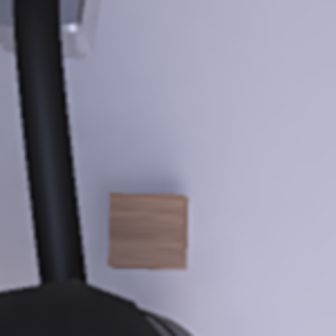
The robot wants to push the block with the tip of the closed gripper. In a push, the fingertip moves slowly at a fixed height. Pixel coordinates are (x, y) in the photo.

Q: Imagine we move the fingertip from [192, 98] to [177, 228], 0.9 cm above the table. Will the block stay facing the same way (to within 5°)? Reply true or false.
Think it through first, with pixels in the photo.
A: In the photo, it goes mostly down.
The center of mass is at [148, 231].
The push's line passes right of the center of mass.
Pushing down, right of the center of mass, turns it clockwise.
Answer: false
